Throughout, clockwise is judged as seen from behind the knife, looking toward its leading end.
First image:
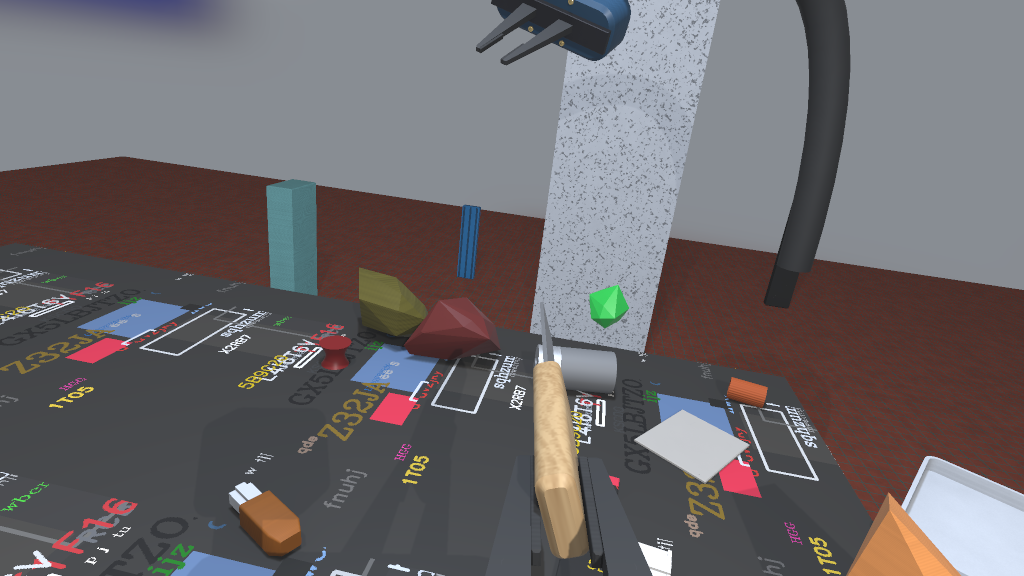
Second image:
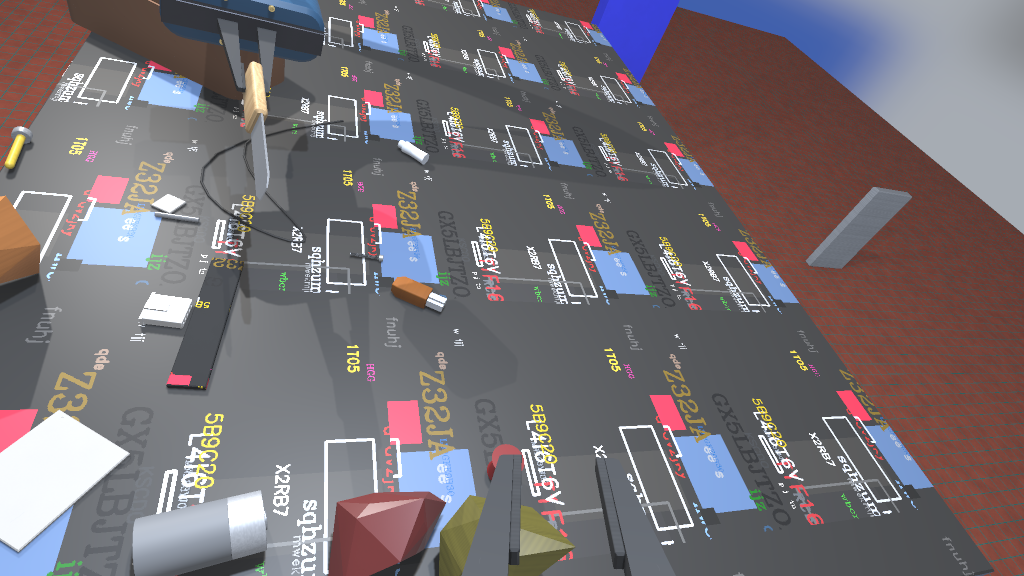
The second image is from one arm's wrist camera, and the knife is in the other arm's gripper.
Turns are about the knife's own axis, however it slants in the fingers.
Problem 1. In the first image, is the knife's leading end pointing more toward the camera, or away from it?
away
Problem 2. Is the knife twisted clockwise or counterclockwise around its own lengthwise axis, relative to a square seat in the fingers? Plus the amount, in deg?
counterclockwise, 14 degrees
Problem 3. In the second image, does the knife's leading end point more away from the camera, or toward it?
toward
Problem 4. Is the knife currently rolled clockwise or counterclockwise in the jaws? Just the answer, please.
counterclockwise
